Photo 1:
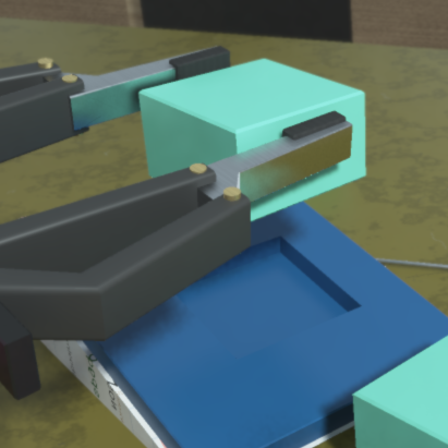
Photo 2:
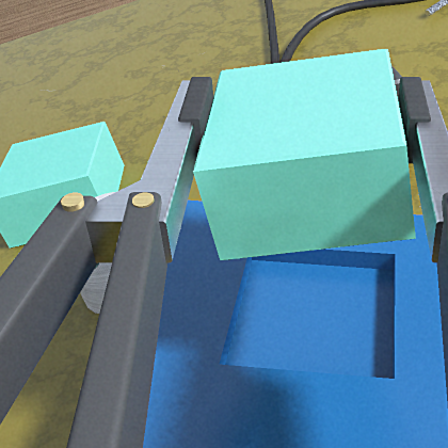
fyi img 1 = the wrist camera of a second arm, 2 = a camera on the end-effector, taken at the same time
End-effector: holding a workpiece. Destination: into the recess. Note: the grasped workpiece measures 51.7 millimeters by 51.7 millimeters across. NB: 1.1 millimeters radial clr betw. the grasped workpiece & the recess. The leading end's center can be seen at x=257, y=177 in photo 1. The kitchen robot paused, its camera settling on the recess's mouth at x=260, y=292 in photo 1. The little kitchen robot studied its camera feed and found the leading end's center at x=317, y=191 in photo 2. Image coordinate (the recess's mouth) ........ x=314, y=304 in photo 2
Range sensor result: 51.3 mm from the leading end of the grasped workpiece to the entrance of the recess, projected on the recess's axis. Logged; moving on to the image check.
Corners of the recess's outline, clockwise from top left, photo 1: x=159, y=278, x=280, y=235, x=361, y=306, x=236, y=359
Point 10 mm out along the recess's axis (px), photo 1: x=261, y=270
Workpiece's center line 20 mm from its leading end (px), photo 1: x=253, y=122
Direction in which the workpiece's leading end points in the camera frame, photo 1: [-0.01, 0.89, 0.46]
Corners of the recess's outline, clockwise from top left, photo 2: x=250, y=244, x=395, y=254, x=394, y=378, x=219, y=364
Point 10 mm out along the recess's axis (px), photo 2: x=314, y=283
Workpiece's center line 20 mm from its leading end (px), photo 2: x=306, y=134
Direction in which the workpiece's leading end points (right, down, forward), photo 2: [0.15, 0.84, 0.52]
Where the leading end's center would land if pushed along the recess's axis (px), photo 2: x=317, y=312
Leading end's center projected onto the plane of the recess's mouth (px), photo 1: x=254, y=296

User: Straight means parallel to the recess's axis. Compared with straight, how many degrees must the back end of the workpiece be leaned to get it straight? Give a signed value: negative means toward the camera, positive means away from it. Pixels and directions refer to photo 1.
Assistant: -7°

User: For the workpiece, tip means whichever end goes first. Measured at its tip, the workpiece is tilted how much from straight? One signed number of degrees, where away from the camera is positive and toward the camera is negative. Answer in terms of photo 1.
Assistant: -7°

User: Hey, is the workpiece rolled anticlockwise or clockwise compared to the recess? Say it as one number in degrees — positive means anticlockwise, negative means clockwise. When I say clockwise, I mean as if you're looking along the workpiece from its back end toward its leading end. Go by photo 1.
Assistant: +6

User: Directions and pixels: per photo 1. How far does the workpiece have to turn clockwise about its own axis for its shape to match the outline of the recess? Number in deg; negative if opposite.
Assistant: +6

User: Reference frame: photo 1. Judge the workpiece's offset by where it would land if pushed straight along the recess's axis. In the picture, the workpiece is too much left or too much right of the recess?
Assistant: Too much left

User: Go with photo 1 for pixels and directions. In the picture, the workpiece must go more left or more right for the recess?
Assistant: More right

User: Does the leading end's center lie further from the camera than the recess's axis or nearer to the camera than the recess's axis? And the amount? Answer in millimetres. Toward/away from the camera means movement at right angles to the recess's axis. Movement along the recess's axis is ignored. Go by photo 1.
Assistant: Nearer, 3 mm

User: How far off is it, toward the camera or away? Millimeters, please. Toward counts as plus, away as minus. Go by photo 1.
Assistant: +3 mm
